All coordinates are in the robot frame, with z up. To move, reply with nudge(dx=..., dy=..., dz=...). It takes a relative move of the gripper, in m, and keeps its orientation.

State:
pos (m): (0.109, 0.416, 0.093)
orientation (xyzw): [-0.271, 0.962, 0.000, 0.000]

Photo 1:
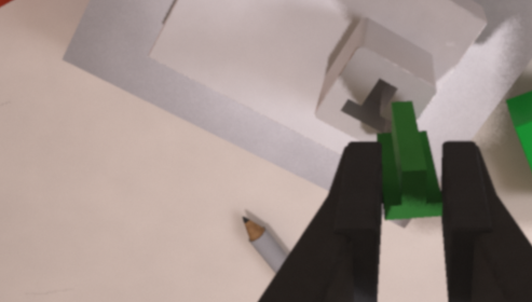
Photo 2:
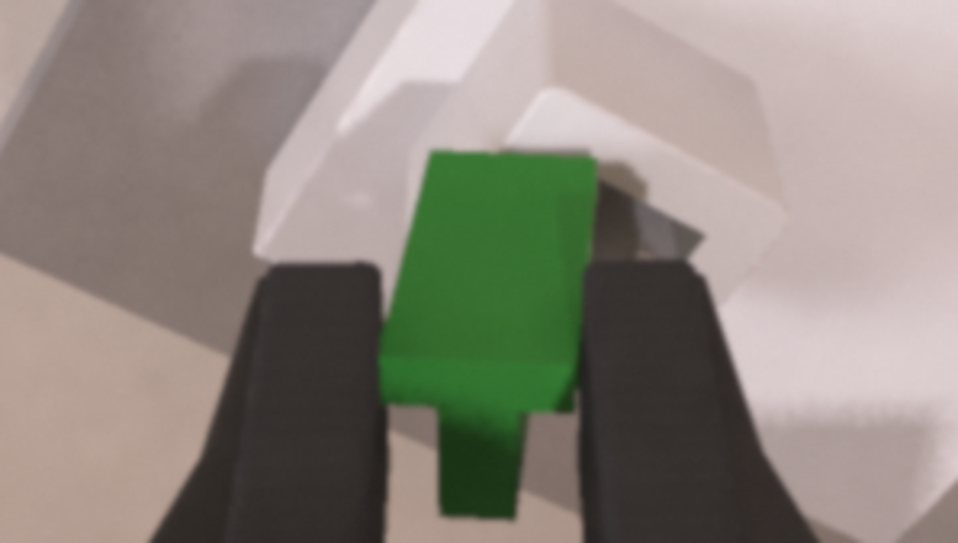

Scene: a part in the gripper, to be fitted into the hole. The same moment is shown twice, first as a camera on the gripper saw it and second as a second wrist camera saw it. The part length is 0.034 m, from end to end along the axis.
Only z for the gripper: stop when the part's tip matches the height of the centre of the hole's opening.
nudge(dx=0.000, dy=0.000, dz=-0.003)
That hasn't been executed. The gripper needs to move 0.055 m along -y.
nudge(dx=0.000, dy=-0.055, dz=0.000)
